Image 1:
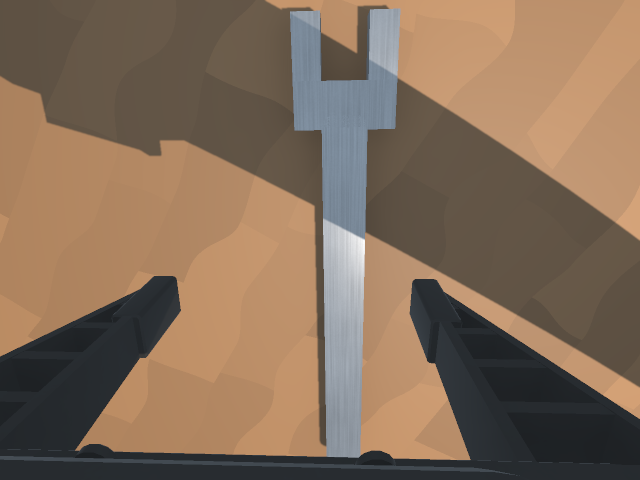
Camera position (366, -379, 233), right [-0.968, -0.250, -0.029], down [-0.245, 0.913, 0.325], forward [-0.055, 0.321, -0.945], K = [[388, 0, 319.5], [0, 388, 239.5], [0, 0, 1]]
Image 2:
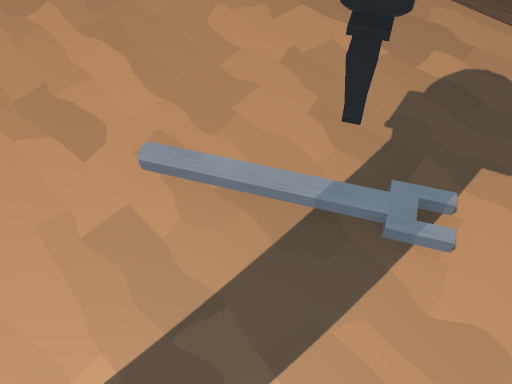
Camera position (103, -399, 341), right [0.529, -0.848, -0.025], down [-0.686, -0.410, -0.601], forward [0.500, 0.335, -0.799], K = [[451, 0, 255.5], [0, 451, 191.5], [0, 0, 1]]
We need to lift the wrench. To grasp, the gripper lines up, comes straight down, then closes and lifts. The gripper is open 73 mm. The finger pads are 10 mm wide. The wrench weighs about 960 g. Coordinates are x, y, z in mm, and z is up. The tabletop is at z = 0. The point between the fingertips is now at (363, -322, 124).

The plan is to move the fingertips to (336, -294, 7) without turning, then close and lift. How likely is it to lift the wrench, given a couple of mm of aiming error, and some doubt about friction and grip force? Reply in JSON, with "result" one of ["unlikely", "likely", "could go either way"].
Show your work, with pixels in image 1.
Open fingertips: (284, 258) and (401, 259)
Their height above the table: 7 mm
Way in: clear.
The fingers overlap it by 7 mm from their tips.
Width at the pads: 24 mm
Once gripped, the pads press on it head-on.
Weight: about 960 g
Center of mass: (343, 258), 1 mm horizontally from the middle of where it's gripped
The pads can hold that.
Answer: {"result": "likely"}
